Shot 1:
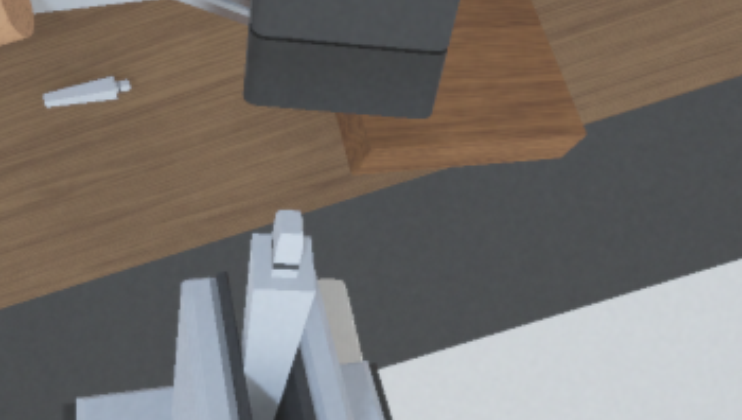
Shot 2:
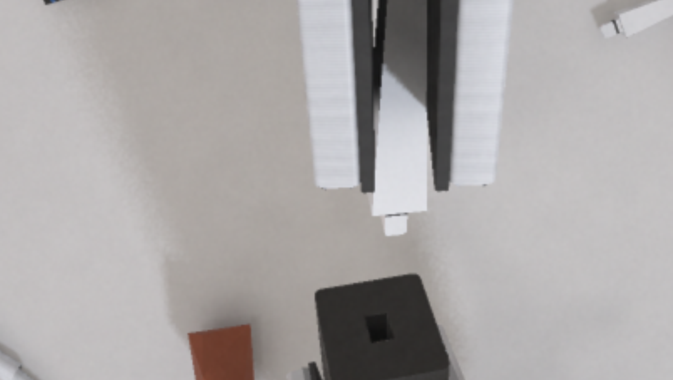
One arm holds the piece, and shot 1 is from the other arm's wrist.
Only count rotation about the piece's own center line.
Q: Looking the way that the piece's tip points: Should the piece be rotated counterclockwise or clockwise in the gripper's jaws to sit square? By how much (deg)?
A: 8.6 degrees clockwise
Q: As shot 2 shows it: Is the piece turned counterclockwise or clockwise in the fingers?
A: counterclockwise
